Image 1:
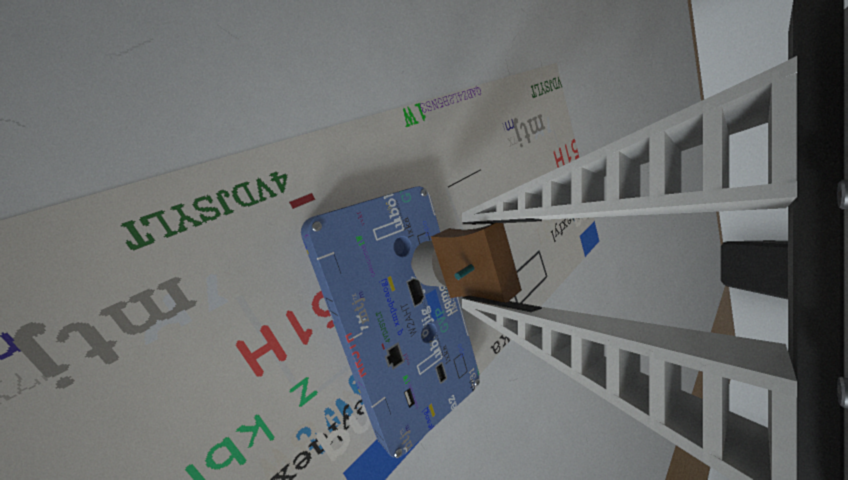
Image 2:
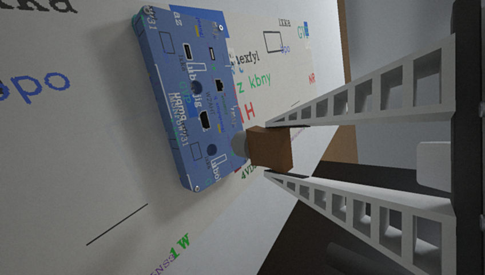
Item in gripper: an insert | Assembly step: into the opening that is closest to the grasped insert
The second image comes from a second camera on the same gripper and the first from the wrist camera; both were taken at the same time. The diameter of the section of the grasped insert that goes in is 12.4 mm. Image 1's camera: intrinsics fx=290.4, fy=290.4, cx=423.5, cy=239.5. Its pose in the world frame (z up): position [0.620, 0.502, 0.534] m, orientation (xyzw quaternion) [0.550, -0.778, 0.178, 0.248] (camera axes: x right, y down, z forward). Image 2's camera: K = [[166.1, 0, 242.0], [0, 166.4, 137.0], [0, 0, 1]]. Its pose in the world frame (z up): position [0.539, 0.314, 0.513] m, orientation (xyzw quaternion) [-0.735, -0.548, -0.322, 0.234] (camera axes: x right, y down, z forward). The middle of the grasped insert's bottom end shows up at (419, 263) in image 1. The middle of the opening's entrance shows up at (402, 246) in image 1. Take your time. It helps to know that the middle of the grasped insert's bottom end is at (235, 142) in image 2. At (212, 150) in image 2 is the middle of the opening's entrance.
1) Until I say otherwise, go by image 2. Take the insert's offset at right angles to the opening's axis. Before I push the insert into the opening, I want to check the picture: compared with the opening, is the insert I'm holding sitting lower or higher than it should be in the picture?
higher

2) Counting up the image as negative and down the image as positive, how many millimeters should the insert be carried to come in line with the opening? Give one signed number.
+9.3 mm

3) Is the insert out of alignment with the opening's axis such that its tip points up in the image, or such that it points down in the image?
Up

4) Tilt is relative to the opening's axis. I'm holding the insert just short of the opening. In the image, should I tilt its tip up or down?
Down

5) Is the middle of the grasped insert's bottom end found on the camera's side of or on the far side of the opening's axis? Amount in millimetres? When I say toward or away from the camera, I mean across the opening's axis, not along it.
Far side, 5.6 mm

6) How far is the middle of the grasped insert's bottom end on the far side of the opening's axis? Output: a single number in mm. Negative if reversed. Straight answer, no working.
5.6

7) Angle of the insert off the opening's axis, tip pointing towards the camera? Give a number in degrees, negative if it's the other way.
-4
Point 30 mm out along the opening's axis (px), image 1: (430, 247)
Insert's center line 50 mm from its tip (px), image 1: (491, 261)
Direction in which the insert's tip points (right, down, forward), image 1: [-0.63, 0.08, 0.77]
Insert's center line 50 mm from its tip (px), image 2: (279, 149)
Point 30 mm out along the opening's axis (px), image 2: (231, 152)
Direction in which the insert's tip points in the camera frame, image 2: [-0.68, -0.08, 0.73]
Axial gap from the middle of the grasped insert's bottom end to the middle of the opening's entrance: 28.1 mm
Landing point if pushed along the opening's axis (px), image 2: (217, 141)
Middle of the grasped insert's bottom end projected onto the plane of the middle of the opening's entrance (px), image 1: (394, 260)
